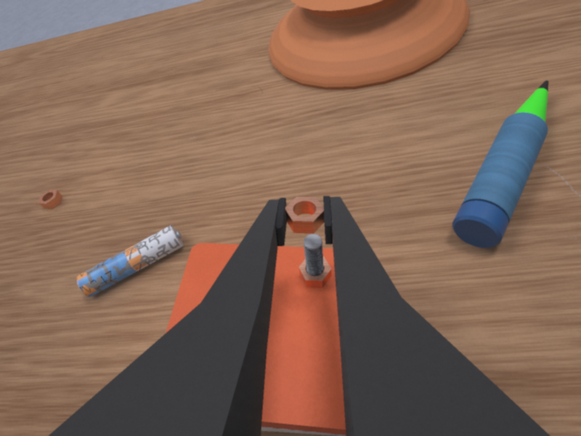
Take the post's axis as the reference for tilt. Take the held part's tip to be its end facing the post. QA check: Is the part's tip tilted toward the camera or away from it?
The tip is tilted 7° toward the camera.
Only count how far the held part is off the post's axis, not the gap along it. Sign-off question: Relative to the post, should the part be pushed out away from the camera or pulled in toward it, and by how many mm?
Out away from the camera, 1.8 mm
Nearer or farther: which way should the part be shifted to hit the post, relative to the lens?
Farther
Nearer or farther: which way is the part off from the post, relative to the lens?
Nearer
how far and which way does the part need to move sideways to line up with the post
1.8 mm right
